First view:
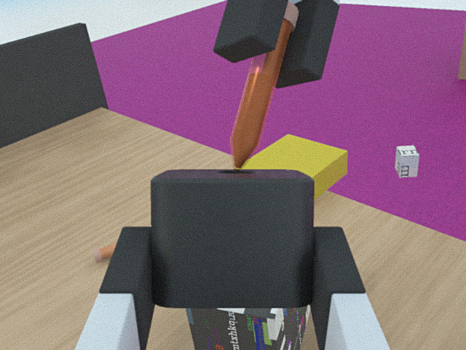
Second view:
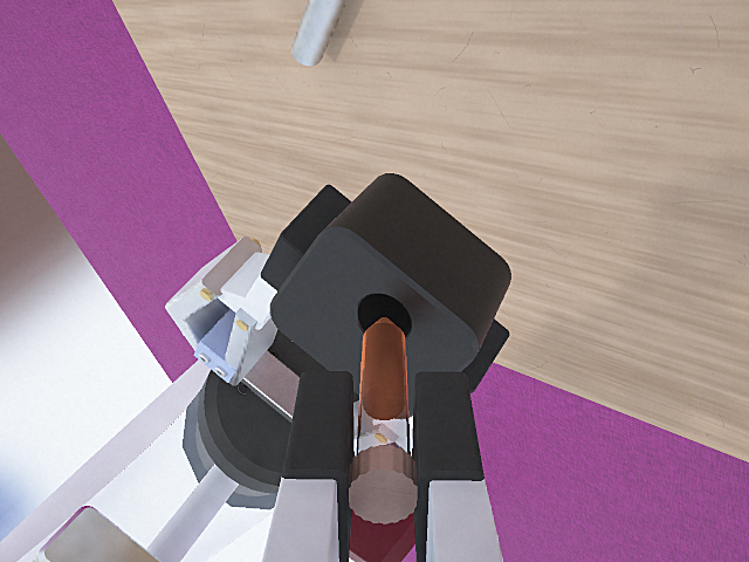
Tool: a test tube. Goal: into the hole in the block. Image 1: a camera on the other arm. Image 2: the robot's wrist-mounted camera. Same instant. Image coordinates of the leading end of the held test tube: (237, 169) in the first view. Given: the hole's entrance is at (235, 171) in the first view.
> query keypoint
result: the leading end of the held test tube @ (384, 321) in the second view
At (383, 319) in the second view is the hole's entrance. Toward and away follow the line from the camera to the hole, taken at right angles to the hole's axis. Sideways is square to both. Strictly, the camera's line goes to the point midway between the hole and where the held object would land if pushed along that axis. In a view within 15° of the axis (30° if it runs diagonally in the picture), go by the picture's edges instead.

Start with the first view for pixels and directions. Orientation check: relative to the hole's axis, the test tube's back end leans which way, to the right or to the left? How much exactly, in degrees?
15 degrees right
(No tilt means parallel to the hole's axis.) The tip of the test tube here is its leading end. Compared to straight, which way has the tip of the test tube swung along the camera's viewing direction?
Toward the camera
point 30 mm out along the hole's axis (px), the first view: (235, 72)
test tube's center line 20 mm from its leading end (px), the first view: (253, 109)
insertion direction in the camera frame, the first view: [0.00, 1.00, 0.09]
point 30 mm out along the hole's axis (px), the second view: (328, 398)
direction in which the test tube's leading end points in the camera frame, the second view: [0.02, -0.46, 0.89]
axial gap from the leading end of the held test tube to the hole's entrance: 0.6 mm
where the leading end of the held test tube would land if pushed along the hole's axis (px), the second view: (385, 320)
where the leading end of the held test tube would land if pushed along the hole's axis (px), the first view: (237, 171)
